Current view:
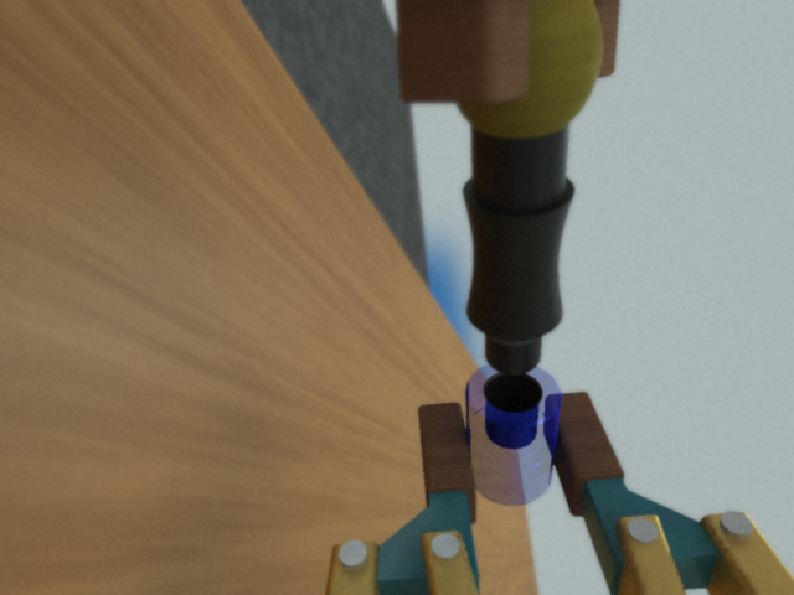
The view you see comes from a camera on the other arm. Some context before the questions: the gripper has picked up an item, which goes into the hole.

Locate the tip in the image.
[512, 356]
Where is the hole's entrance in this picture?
[512, 390]
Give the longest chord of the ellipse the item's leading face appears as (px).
54
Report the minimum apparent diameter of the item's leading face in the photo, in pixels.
36
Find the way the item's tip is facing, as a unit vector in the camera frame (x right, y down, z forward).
[0.09, 0.79, 0.60]
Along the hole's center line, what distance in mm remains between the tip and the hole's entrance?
10 mm
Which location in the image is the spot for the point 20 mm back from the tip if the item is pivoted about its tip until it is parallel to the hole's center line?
[516, 262]
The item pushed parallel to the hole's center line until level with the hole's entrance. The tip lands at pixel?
[510, 397]
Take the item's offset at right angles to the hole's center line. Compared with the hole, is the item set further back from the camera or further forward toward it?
Further forward
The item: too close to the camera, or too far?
Too close
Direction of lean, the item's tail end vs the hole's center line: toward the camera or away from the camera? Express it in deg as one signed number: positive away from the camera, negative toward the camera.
-1
